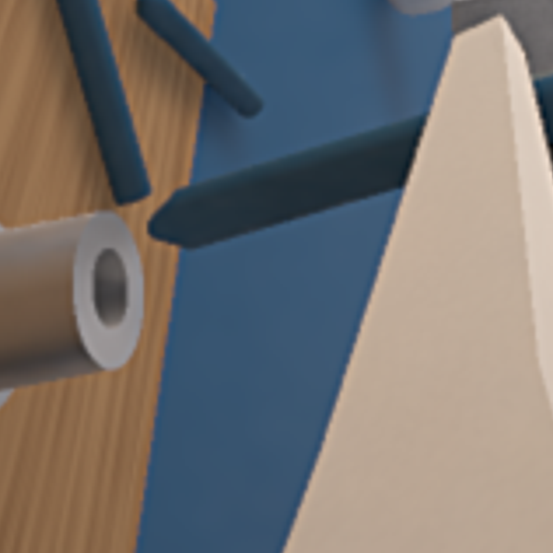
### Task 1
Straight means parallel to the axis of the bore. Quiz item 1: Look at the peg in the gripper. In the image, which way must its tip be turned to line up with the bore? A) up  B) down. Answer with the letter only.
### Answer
A
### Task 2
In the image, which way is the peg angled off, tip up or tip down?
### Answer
Tip down
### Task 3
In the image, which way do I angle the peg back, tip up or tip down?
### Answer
Tip up
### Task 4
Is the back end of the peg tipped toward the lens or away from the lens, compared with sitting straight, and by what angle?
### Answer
Toward the lens, 5°
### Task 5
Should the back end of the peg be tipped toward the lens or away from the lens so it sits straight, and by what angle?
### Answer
Away from the lens, 5°
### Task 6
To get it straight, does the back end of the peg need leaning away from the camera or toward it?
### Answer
Away from the camera
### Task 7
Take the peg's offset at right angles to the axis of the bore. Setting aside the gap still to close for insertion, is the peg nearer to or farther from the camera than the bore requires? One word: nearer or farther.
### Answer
farther
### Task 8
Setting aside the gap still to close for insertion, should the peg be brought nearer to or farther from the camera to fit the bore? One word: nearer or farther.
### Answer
nearer
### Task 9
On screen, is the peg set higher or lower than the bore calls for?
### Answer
higher
